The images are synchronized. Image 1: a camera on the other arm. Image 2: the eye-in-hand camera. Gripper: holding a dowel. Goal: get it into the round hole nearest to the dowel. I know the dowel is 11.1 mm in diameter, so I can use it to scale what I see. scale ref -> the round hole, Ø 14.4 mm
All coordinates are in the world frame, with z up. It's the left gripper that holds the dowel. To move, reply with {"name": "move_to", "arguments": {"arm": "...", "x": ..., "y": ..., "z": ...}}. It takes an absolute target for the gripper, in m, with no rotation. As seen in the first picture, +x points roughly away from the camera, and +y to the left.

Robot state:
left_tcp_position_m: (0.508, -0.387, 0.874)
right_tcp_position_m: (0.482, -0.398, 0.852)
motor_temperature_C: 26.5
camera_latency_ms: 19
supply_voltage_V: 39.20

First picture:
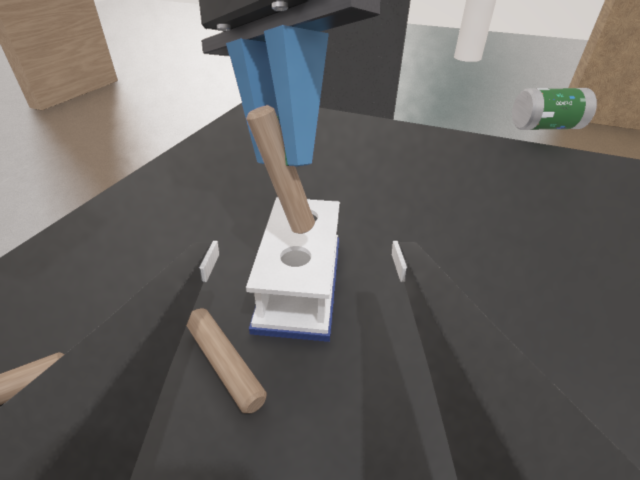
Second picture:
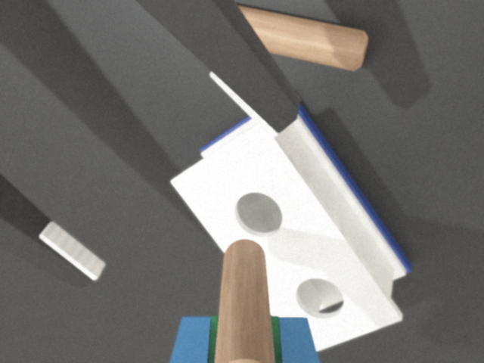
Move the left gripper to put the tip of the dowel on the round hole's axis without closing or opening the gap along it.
{"name": "move_to", "arguments": {"arm": "left", "x": 0.503, "y": -0.383, "z": 0.874}}
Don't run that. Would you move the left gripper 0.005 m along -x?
{"name": "move_to", "arguments": {"arm": "left", "x": 0.503, "y": -0.387, "z": 0.874}}
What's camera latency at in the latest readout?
19 ms
